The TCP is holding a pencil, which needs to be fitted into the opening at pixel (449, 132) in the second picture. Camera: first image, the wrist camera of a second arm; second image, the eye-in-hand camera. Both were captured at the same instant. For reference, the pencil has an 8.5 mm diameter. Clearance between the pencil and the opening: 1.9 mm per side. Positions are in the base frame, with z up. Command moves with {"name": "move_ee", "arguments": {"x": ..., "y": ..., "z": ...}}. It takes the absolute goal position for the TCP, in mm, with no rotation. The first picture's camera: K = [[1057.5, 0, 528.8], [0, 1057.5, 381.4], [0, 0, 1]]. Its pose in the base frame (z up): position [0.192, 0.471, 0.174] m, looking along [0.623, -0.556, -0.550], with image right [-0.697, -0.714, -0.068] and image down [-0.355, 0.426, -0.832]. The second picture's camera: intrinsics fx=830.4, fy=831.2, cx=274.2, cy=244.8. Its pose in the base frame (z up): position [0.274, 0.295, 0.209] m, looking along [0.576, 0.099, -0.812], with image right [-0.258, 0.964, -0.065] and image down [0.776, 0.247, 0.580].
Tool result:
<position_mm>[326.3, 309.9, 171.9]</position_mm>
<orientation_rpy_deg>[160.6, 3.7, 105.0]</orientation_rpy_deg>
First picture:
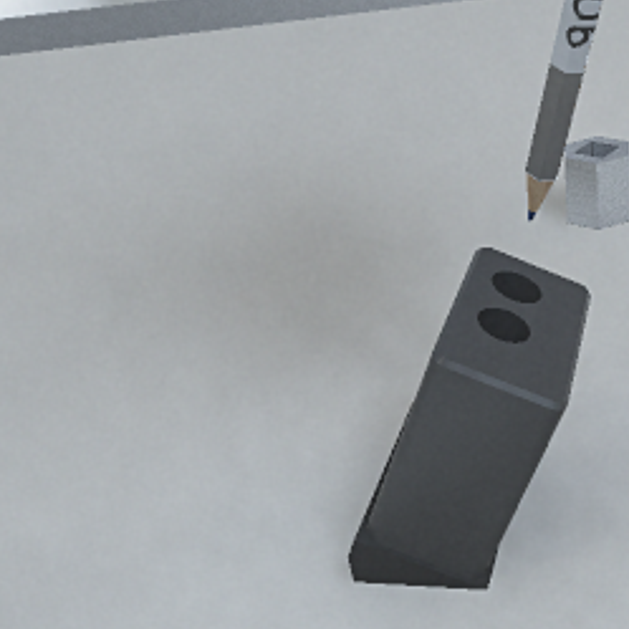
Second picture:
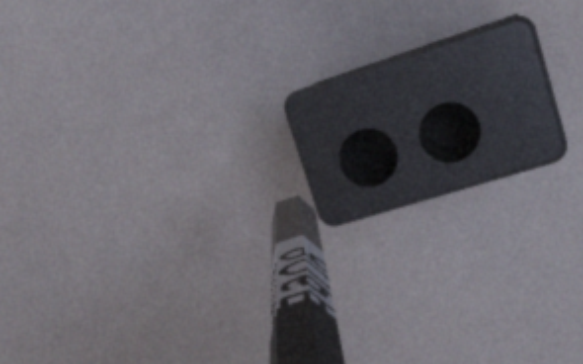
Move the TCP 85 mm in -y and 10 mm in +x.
{"name": "move_ee", "arguments": {"x": 336.3, "y": 224.9, "z": 171.9}}
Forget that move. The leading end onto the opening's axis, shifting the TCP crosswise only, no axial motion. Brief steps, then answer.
Now at [326.3, 309.9, 171.9]
Move by [-22.0, 25.3, -1.1]
x: 326.3 - 22.0 = 304.3
y: 309.9 + 25.3 = 335.2
z: 171.9 - 1.1 = 170.8
So: {"name": "move_ee", "arguments": {"x": 304.3, "y": 335.2, "z": 170.8}}
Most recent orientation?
[160.6, 3.7, 105.0]
